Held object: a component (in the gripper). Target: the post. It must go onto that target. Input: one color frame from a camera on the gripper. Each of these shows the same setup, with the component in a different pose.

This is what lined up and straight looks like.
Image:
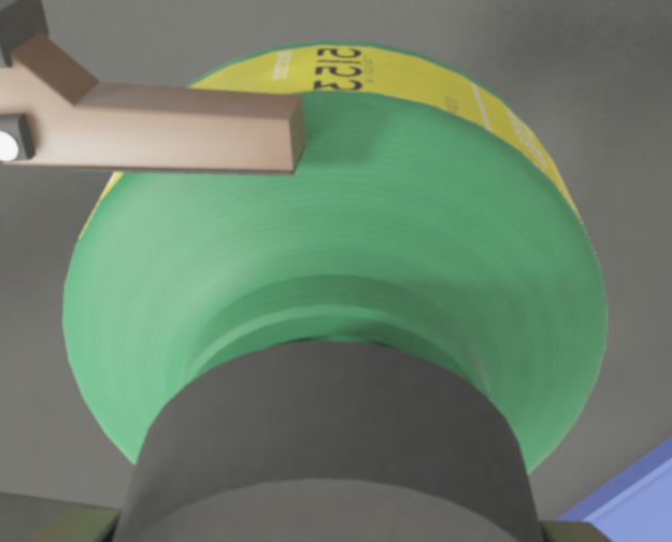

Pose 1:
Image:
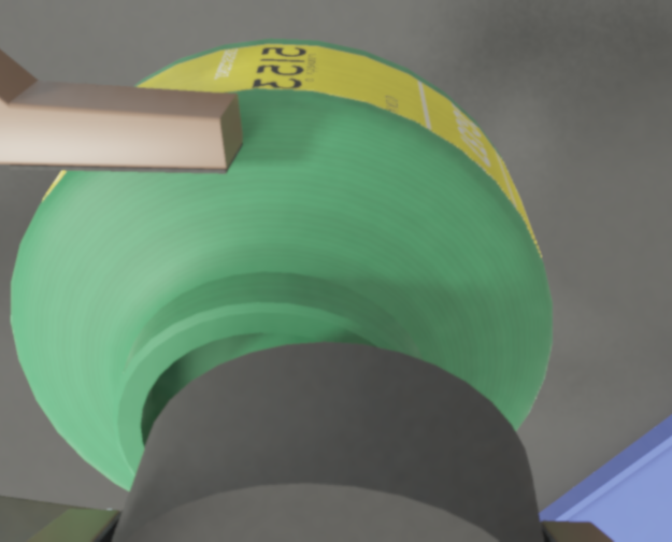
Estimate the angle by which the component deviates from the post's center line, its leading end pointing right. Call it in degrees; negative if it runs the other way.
+3
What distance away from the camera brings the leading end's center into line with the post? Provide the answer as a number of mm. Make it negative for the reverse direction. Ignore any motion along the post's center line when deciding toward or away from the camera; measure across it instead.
+0.9
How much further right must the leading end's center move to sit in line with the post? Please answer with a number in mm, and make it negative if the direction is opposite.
-10.7
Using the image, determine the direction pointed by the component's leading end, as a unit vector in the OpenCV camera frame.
[0.06, -0.55, 0.83]

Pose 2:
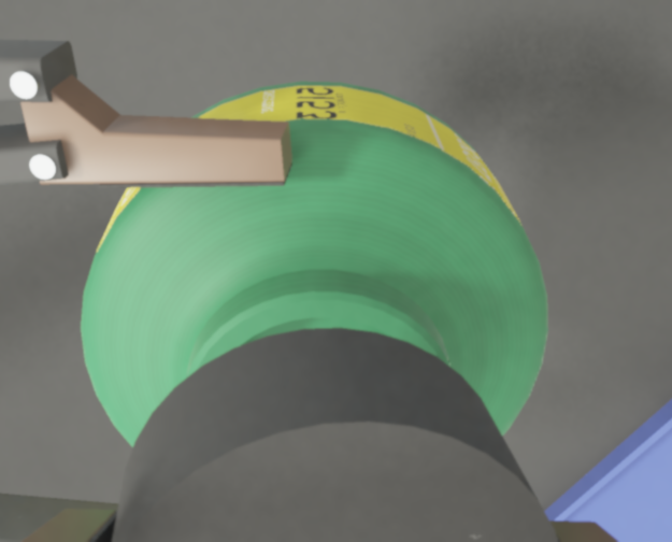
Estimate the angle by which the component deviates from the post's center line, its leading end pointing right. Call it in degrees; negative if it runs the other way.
-5
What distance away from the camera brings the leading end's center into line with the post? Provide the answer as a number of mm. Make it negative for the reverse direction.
+8.9
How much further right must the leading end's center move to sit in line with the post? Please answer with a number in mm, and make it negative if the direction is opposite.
+0.9
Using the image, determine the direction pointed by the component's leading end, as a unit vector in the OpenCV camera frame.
[-0.13, -0.37, 0.92]

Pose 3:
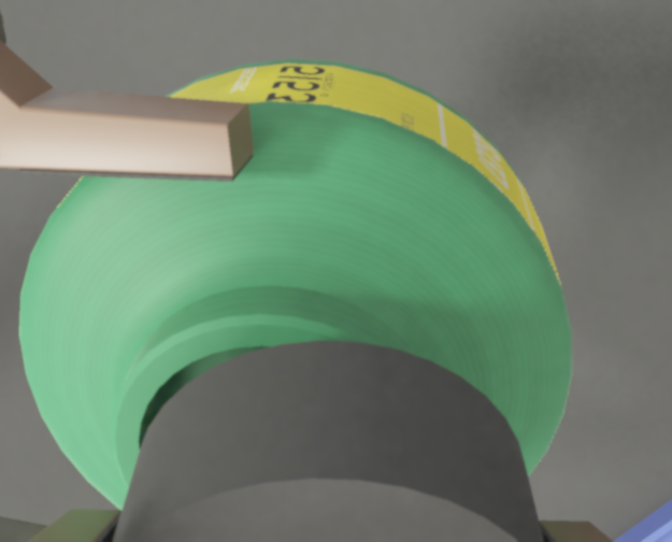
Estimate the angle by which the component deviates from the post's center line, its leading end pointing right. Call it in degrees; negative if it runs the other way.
-4
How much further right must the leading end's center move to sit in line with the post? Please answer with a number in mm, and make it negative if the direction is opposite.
-9.8
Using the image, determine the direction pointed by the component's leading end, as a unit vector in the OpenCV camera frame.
[0.01, -0.54, 0.84]
